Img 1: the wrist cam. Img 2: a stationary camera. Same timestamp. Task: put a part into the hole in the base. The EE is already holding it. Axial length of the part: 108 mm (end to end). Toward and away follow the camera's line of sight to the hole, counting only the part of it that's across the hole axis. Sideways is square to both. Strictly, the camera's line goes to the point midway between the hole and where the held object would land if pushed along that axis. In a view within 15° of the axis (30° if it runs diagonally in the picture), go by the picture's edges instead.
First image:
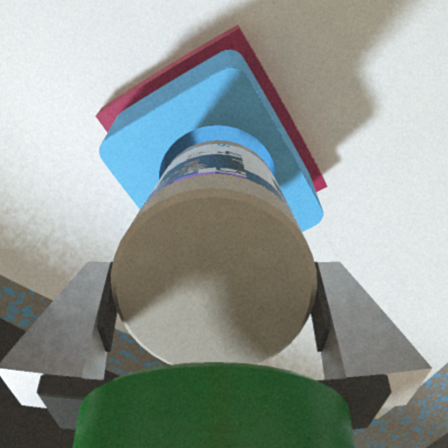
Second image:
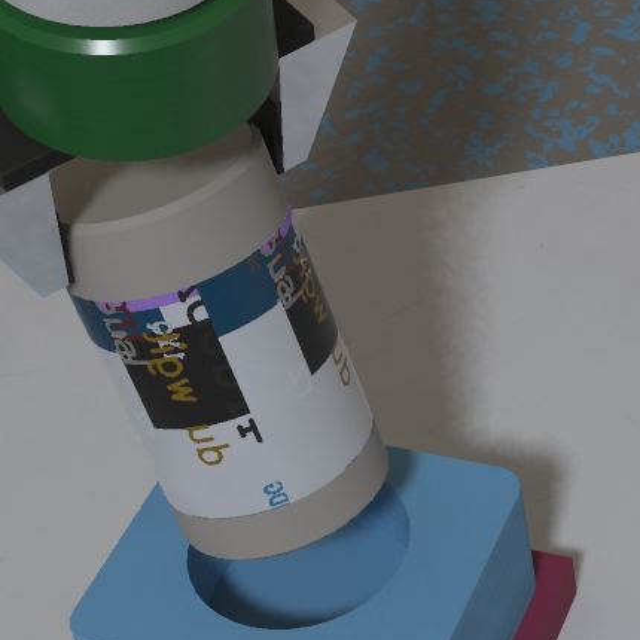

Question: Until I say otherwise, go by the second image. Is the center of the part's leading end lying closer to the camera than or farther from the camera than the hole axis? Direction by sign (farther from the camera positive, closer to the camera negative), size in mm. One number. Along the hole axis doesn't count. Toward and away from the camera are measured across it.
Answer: 0
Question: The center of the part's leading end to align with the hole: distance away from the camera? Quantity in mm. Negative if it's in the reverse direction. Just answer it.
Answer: 0
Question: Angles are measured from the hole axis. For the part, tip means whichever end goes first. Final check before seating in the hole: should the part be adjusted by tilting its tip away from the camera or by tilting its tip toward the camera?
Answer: It should be adjusted by tilting its tip 14° away from the camera.
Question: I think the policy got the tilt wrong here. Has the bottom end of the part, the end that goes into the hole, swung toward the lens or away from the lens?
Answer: toward
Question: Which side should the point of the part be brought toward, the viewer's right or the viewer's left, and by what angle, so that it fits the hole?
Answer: The viewer's left, 7°
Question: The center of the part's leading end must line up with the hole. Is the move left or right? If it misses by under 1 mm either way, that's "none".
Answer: none
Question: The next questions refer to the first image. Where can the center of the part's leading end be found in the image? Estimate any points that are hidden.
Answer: [218, 198]
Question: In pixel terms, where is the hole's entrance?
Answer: [217, 180]
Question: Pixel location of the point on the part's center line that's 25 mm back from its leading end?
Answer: [217, 212]
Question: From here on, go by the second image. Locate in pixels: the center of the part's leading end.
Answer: [288, 495]
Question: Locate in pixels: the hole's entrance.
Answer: [299, 542]
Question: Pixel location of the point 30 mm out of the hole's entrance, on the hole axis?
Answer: [279, 472]
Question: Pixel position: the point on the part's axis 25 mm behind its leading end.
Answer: [257, 425]
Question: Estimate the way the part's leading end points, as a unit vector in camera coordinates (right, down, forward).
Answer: [0.21, 0.81, 0.55]
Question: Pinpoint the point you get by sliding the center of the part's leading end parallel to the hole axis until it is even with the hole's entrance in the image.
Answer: [300, 541]
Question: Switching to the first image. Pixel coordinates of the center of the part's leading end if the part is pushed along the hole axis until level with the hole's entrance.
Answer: [218, 180]
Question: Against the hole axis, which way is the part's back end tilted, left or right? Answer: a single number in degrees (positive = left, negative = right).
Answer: 1
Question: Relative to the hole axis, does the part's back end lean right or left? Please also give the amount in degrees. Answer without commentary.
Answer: 1° left
